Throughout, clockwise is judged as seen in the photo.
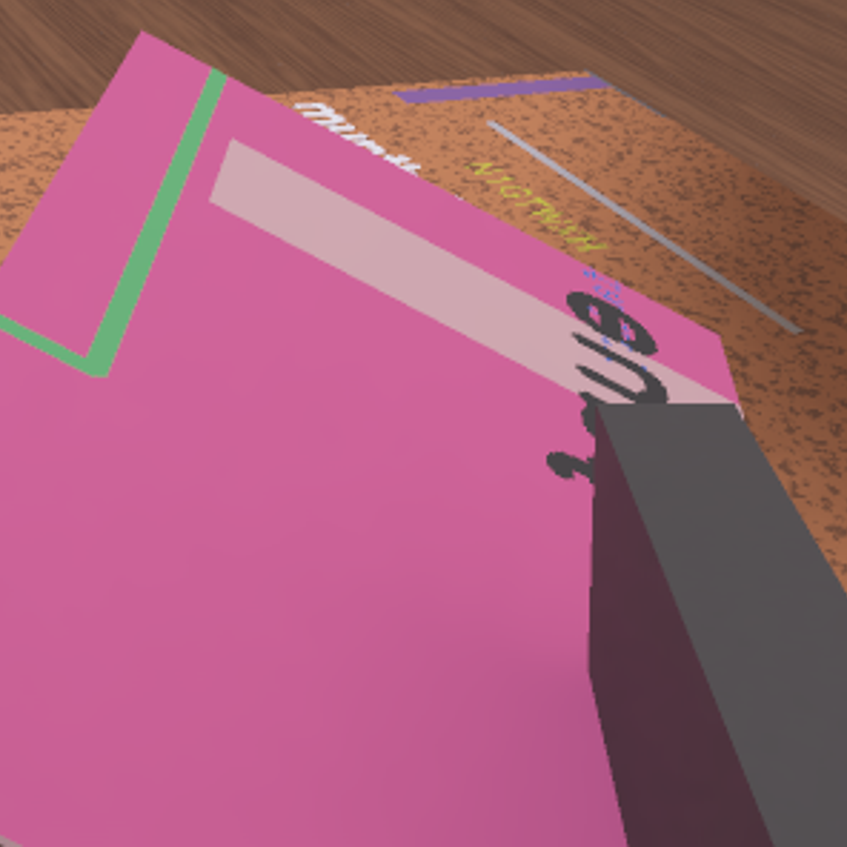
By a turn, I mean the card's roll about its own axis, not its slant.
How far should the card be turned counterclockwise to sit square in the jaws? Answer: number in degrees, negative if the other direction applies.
28
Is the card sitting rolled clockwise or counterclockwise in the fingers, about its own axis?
Clockwise
